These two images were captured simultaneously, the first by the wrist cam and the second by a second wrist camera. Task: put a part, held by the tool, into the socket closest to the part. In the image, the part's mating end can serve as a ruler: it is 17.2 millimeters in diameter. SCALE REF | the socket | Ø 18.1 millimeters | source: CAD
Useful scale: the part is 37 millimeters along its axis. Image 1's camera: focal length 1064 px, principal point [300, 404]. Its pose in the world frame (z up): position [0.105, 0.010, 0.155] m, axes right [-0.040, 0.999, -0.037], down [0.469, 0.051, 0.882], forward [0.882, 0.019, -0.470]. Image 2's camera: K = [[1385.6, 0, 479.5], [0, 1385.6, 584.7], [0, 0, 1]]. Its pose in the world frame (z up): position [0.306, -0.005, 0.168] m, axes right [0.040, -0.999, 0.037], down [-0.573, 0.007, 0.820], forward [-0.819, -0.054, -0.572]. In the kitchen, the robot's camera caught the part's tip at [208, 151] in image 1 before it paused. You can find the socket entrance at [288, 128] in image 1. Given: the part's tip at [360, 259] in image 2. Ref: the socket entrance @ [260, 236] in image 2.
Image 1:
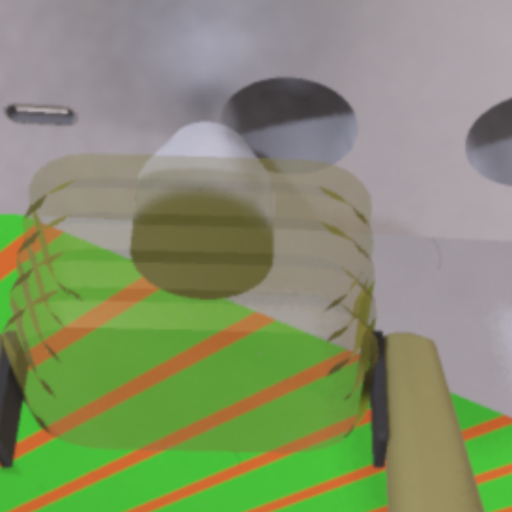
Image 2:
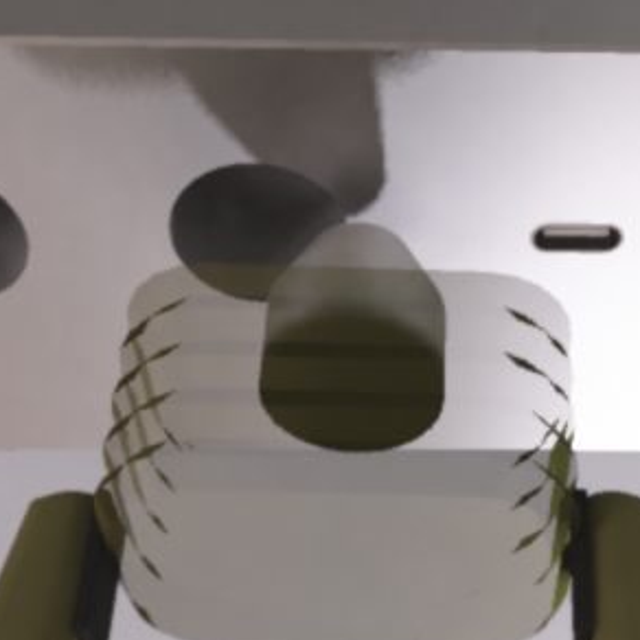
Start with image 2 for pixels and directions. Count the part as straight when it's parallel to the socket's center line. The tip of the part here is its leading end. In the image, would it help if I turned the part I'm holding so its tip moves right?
No
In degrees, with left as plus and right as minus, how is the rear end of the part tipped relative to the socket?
+2°
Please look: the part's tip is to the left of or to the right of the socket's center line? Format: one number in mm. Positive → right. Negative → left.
10
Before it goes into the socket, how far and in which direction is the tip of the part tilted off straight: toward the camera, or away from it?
4° toward the camera
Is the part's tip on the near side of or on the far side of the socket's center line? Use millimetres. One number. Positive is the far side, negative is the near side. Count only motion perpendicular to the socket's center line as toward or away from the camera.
-2
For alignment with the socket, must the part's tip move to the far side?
yes
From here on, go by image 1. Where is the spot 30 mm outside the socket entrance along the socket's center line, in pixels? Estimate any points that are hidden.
[278, 322]
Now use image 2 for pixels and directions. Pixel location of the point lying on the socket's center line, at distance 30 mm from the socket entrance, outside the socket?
[241, 464]
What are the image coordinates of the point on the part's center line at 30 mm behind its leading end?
[345, 508]
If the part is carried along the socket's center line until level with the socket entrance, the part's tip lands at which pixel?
[360, 232]
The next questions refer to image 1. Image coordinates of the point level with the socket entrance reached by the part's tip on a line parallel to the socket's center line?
[210, 127]
